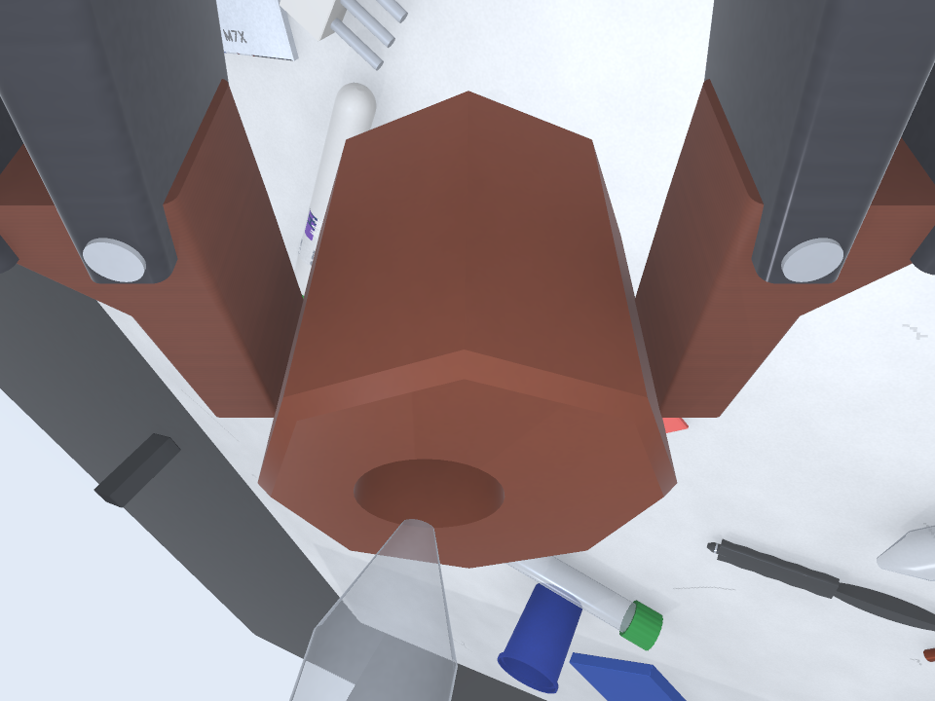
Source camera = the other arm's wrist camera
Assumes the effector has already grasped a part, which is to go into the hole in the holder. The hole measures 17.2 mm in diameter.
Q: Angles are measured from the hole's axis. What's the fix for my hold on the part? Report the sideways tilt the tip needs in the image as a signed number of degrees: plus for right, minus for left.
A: -11°
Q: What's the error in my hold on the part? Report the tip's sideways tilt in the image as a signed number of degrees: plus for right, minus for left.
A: 11°
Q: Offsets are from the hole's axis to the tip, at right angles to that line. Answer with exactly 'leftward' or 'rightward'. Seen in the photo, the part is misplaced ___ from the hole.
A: leftward
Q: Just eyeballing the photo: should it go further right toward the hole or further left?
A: It should go further right.
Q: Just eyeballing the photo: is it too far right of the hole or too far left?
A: It's too far left.
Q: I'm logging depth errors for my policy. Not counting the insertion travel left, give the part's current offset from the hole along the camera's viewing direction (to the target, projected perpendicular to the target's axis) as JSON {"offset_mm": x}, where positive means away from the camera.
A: {"offset_mm": 2.2}
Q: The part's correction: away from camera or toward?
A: Toward the camera.
